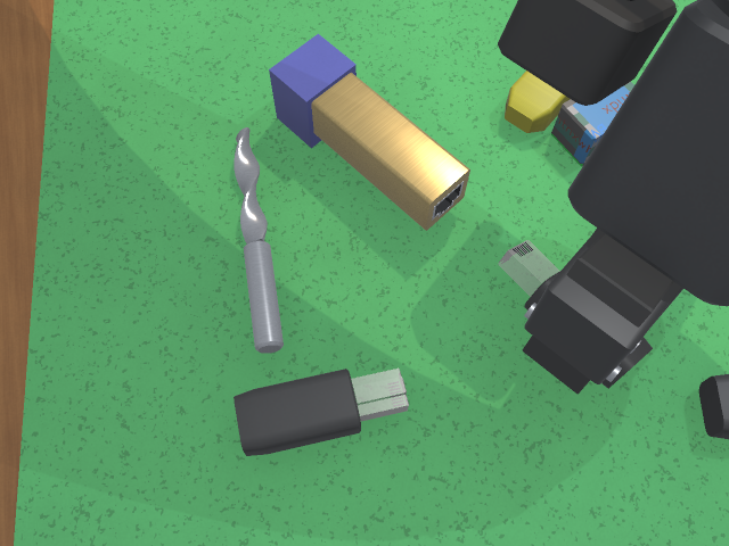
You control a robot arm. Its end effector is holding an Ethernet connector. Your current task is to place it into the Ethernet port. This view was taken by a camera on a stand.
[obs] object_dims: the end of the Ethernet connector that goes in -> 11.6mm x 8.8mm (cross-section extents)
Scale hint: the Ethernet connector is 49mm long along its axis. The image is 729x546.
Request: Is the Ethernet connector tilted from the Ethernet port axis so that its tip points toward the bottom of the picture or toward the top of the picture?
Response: up

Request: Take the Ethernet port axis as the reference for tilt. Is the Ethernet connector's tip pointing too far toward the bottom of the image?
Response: No

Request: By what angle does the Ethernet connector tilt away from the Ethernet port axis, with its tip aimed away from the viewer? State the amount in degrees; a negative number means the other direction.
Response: 2

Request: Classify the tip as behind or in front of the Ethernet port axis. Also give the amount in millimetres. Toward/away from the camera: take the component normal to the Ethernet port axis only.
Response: behind, 0.5 mm

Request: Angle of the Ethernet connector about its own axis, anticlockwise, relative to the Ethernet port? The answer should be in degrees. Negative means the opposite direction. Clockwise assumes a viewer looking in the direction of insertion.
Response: -27

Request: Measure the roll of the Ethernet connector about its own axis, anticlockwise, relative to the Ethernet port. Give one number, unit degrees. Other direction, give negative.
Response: -27

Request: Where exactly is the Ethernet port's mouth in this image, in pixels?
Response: (447, 200)

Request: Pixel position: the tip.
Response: (512, 251)

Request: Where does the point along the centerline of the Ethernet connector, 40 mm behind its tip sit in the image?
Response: (607, 345)

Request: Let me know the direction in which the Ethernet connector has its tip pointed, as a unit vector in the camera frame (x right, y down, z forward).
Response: [-0.63, -0.70, 0.32]

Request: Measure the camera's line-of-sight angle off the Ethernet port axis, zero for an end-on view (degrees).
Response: 74°

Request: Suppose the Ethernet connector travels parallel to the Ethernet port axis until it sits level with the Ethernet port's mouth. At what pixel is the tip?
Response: (450, 198)

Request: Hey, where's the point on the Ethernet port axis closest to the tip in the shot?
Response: (510, 253)
